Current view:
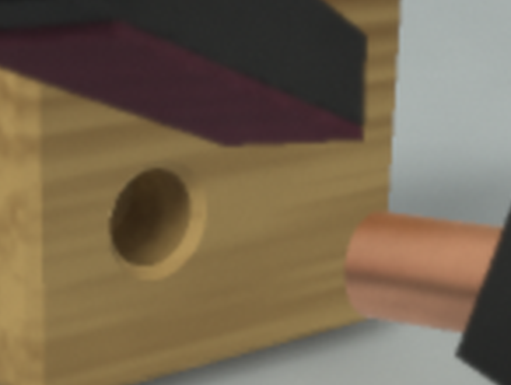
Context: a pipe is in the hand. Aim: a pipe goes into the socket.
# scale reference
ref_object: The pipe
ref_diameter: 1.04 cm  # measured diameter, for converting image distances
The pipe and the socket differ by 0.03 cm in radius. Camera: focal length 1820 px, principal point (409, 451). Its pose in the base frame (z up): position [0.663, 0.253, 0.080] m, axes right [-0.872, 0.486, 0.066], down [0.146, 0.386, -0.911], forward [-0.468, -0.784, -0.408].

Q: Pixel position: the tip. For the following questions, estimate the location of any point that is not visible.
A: (376, 264)
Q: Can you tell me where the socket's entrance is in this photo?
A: (158, 220)
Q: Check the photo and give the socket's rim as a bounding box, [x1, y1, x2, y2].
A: [117, 171, 197, 269]
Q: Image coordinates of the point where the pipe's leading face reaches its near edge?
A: (347, 251)
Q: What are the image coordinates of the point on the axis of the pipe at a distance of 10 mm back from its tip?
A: (463, 277)
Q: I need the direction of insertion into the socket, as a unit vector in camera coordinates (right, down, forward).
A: [-0.71, -0.33, 0.63]
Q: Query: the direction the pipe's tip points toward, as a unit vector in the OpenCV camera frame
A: [-0.82, -0.17, 0.54]
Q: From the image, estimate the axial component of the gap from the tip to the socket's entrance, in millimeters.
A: 32.3 mm
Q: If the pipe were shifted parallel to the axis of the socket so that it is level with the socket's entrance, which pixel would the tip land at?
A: (168, 184)
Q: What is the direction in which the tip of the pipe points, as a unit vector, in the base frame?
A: [0.44, -0.89, -0.11]
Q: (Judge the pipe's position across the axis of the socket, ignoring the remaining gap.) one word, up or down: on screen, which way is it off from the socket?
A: up
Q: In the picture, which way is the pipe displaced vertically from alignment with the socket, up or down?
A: Up
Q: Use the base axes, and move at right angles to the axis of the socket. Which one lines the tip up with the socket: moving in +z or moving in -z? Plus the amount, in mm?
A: -z, 3.8 mm
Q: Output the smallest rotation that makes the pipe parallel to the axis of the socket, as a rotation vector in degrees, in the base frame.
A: [-6, -2, -10]
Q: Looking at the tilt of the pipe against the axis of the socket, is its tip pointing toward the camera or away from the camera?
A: Toward
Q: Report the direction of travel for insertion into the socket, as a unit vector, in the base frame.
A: [0.27, -0.96, 0.00]
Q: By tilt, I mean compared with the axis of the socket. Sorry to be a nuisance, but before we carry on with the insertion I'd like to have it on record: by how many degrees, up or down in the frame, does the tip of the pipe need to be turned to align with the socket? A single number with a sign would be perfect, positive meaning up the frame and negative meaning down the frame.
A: +10°
